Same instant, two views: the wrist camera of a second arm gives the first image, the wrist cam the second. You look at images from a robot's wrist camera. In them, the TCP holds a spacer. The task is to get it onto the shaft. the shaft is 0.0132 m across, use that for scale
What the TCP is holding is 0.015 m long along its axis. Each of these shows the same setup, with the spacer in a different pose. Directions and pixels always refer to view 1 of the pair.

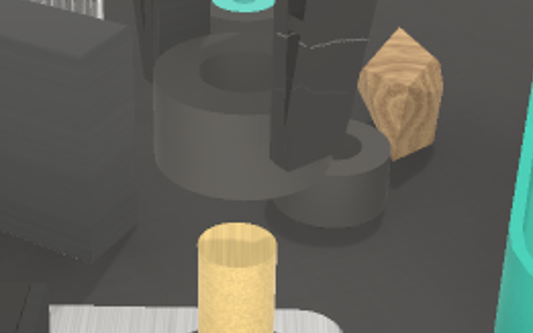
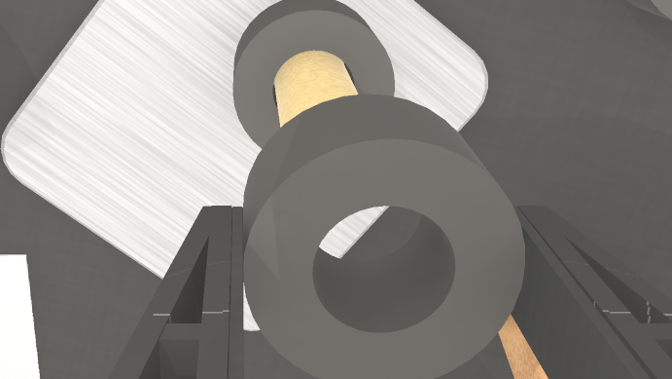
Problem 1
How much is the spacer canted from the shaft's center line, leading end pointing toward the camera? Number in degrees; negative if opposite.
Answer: 0
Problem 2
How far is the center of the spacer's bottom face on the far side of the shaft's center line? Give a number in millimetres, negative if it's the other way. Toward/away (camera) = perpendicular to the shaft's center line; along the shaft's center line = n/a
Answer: -1.6
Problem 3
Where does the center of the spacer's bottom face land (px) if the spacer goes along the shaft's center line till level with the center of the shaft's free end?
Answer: (241, 250)
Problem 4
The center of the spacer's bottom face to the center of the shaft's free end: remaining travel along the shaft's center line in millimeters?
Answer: 18.4 mm

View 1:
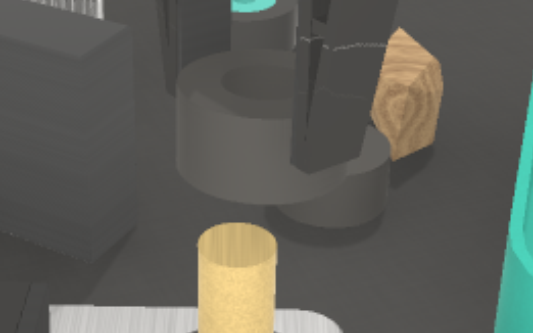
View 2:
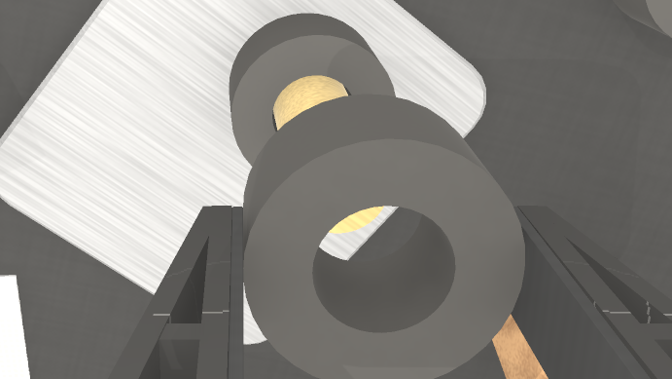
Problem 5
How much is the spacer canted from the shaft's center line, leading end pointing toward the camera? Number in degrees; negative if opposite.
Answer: +4
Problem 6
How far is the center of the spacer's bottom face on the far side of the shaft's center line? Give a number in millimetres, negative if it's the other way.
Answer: +3.0
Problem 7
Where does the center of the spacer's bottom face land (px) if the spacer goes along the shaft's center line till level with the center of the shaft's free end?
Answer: (260, 234)
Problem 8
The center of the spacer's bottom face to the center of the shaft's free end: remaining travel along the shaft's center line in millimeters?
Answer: 13.8 mm

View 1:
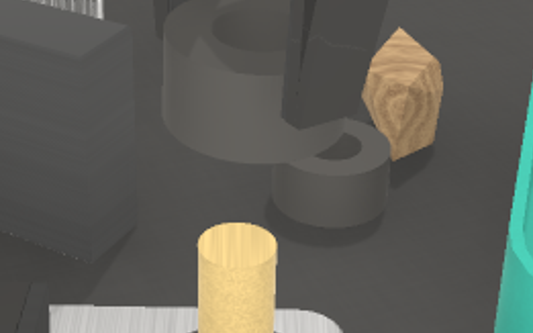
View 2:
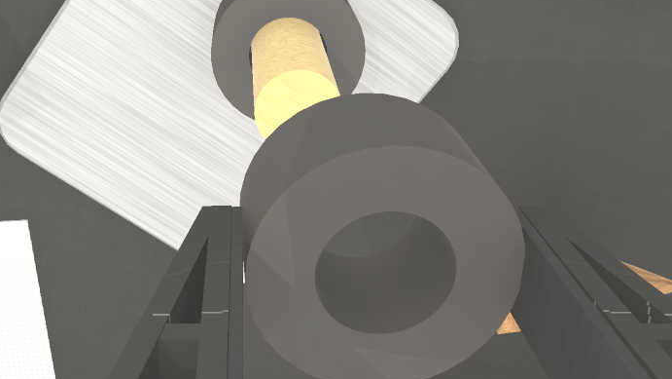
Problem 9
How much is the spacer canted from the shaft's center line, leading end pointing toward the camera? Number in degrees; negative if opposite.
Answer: -2
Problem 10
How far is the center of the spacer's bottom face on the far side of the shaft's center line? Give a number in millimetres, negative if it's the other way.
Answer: -4.7
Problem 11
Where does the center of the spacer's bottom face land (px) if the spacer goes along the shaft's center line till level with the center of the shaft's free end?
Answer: (251, 261)
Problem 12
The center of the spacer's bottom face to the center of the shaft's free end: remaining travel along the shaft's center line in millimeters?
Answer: 27.0 mm

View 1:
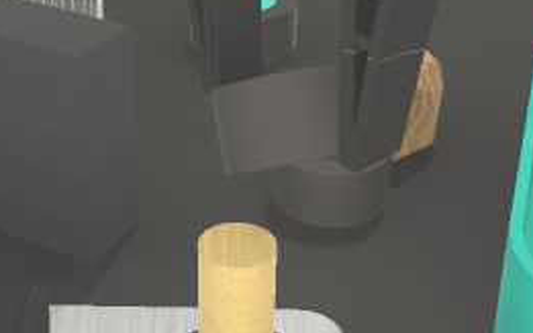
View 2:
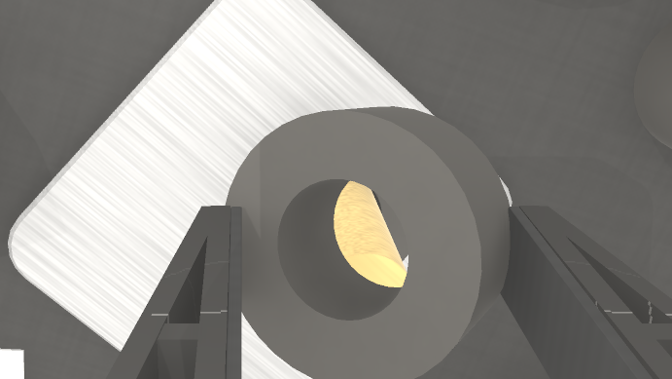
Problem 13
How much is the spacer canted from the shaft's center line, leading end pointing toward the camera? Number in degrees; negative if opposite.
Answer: +31
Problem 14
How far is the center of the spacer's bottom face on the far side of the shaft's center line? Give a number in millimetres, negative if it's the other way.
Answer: +10.1
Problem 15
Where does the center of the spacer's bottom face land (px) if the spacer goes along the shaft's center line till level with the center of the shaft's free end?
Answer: (305, 213)
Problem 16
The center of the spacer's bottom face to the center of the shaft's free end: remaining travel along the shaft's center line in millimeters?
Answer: 10.3 mm

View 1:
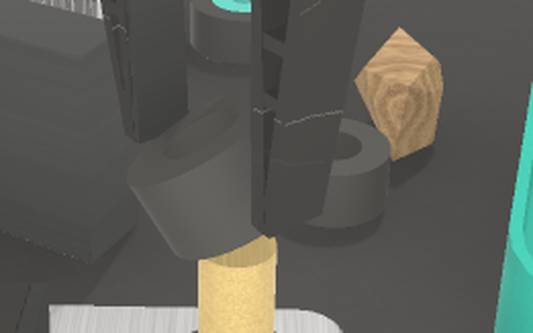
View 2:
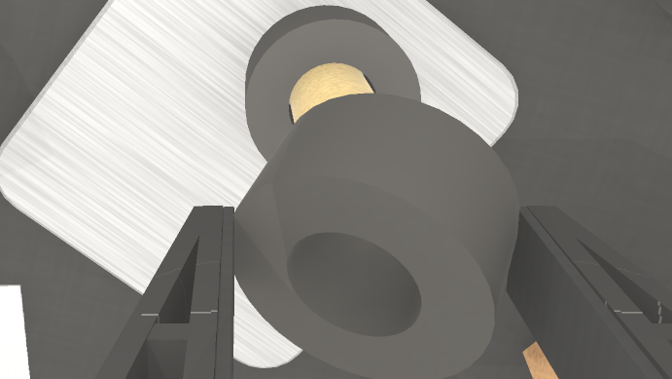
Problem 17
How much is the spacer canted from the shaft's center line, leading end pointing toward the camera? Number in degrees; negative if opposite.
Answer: +9
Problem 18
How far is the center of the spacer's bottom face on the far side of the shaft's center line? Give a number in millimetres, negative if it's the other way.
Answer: -2.2
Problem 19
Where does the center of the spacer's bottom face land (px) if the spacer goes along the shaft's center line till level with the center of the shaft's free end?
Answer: (247, 252)
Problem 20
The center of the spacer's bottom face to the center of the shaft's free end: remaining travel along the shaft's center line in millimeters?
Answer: 9.0 mm
